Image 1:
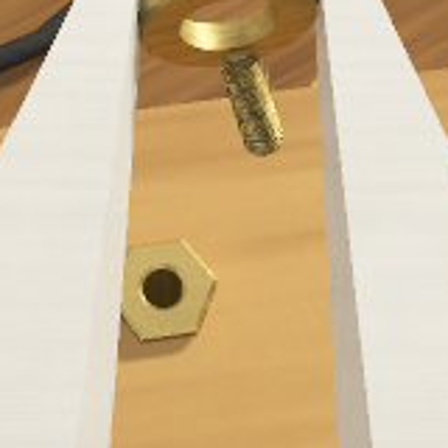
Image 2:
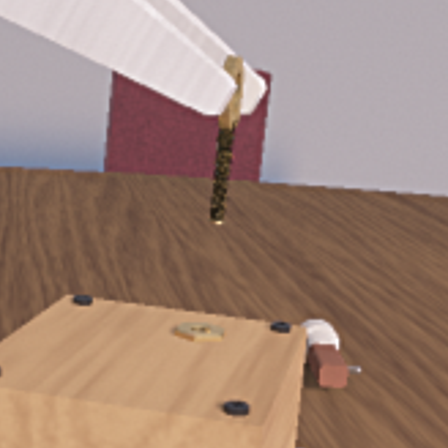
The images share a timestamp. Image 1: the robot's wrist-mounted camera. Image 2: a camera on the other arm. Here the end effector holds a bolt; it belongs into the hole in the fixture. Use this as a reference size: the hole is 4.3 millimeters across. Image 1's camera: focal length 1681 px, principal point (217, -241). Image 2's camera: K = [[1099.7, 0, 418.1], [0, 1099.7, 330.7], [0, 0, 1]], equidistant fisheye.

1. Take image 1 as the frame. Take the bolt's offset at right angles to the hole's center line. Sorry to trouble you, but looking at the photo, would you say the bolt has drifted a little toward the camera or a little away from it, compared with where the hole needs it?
away
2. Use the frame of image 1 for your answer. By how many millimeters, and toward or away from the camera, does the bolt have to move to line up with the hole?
5.3 mm toward the camera.
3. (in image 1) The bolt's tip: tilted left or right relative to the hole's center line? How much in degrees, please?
right, 9°
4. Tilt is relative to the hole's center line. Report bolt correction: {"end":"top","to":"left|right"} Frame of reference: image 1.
{"end":"top","to":"right"}
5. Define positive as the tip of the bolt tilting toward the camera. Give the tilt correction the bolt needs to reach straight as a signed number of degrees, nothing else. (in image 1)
4
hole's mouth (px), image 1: (162, 286)
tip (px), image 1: (263, 137)
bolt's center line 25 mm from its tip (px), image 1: (229, 16)
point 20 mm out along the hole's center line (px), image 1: (163, 205)
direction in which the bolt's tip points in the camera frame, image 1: [0.13, 0.58, 0.80]
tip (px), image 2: (216, 222)
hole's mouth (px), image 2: (200, 328)
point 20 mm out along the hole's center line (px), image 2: (208, 236)
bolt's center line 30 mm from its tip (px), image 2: (233, 72)
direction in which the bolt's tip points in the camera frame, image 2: [-0.11, 0.99, 0.08]
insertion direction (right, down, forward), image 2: [-0.13, 0.96, 0.25]
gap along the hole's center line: 24.9 mm
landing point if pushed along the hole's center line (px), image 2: (205, 342)
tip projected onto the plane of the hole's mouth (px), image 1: (251, 244)
